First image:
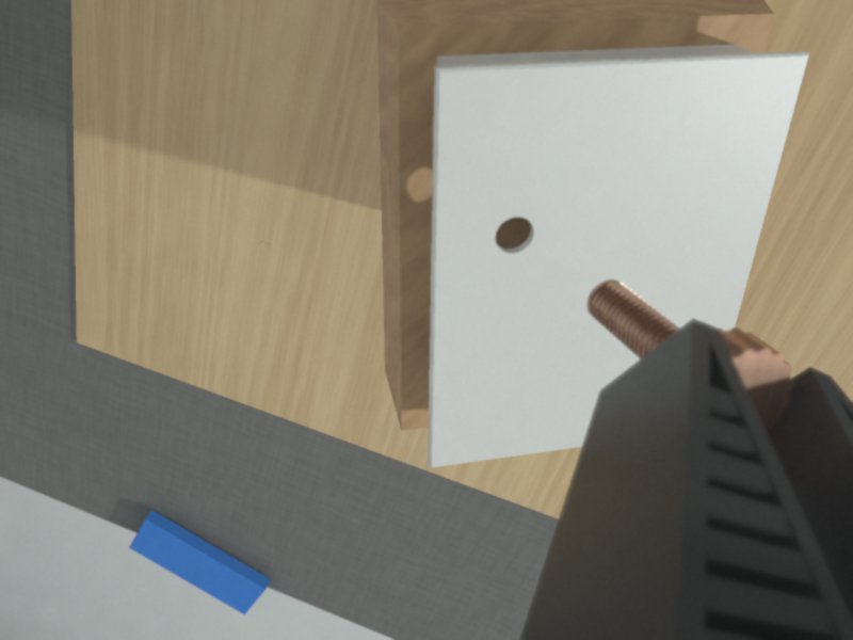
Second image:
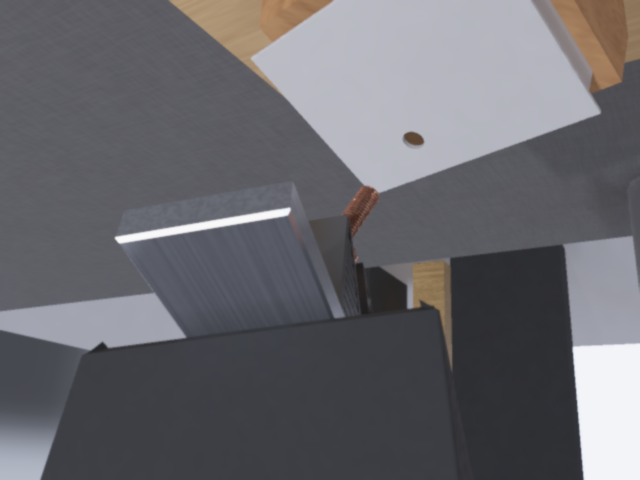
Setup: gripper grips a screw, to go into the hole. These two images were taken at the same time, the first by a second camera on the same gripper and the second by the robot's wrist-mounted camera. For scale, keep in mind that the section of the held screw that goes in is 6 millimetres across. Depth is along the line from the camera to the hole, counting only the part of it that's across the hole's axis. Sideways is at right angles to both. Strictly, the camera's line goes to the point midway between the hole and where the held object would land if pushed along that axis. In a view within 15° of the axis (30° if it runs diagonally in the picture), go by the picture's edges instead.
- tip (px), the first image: (605, 298)
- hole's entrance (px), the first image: (514, 235)
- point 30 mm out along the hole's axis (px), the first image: (583, 336)
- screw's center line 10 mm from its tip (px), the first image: (647, 333)
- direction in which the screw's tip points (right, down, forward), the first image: [-0.33, -0.46, 0.82]
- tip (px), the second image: (370, 193)
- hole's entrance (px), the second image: (413, 140)
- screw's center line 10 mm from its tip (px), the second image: (353, 217)
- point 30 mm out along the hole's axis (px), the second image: (382, 213)
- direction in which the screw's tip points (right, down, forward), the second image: [0.48, -0.66, 0.58]
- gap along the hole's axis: 25.7 mm
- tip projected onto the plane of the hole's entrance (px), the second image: (397, 132)
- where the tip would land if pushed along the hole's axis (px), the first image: (542, 218)
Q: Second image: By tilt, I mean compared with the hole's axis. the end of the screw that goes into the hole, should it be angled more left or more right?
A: left
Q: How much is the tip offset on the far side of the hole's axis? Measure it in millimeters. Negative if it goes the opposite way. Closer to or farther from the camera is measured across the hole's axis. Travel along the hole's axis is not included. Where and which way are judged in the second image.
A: -0.4
